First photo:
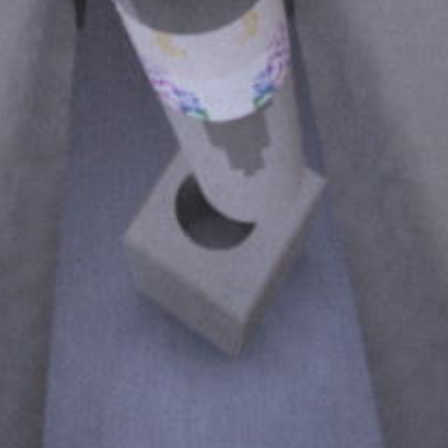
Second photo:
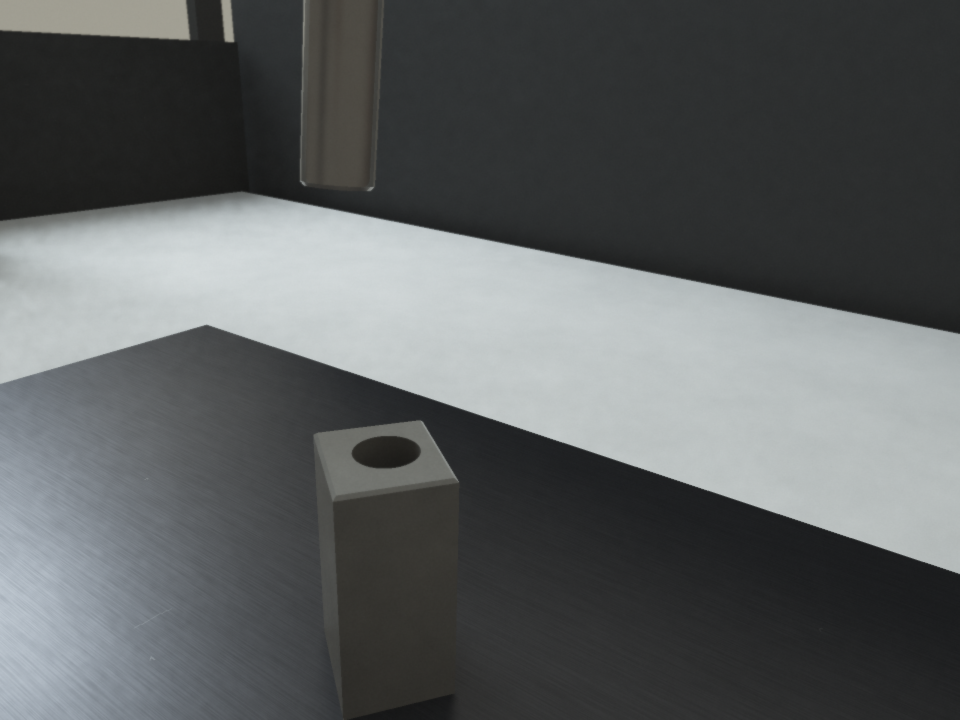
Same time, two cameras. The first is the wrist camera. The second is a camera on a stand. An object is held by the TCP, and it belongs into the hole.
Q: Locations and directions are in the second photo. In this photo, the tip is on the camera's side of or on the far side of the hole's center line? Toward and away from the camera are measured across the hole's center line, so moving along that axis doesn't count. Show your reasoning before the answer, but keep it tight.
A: The second photo: tip at [337, 187], hole at [386, 451]
The first photo: tip at [250, 168], hole at [216, 207]
Let g be the gap along the axis, d the offset away from the second photo's camera, and s the offset to the right in the second photo
s ≈ -10.4 mm
In the second photo it looks 63.6 mm out along the axis: 0.88 g + 0.47 d + 0.01 s = 63.6
In the first photo it looks 6.4 mm out along the axis: 0.22 g - 0.73 d + 0.64 s = 6.4
Solving: g = 70.6 mm, d = 3.4 mm
Final answer: far side
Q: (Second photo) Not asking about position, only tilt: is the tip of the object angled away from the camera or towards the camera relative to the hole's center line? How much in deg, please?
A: 4° towards
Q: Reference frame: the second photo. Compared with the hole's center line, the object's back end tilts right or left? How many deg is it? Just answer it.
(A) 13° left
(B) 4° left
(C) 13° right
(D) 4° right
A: D
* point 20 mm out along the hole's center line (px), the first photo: [216, 184]
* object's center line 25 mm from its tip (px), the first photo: [237, 124]
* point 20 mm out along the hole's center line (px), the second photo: [385, 384]
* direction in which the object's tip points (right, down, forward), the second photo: [-0.09, 0.96, 0.28]
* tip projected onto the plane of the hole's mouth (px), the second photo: [347, 447]
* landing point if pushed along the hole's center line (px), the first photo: [241, 252]
